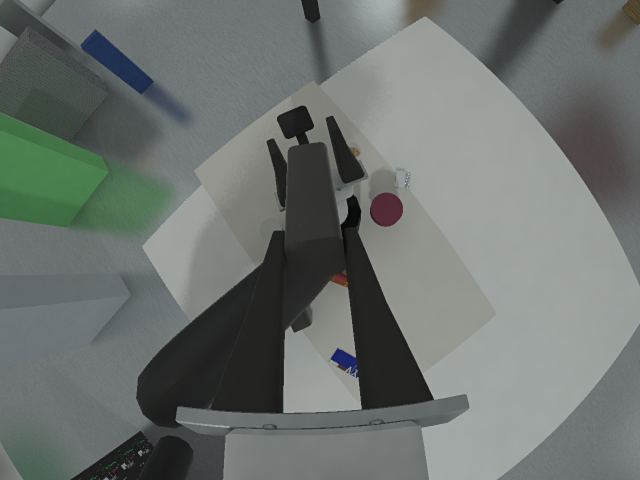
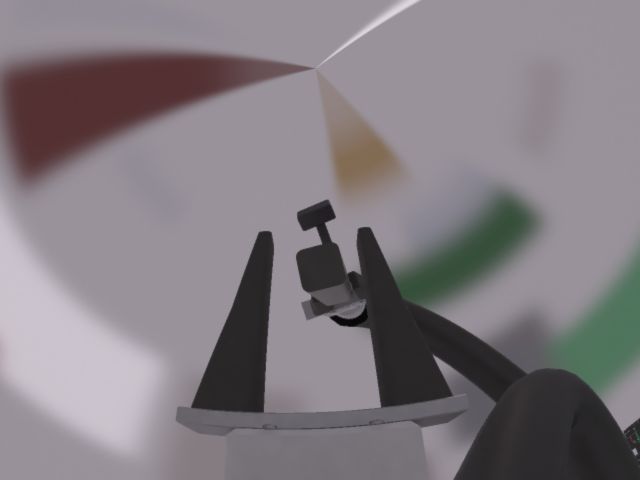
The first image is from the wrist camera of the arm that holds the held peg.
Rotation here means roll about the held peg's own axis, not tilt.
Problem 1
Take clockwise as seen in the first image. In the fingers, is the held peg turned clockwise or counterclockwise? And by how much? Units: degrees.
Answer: counterclockwise, 6°

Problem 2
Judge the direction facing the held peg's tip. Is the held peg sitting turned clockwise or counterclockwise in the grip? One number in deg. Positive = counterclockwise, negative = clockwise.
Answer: -6

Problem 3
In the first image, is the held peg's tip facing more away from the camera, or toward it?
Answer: away
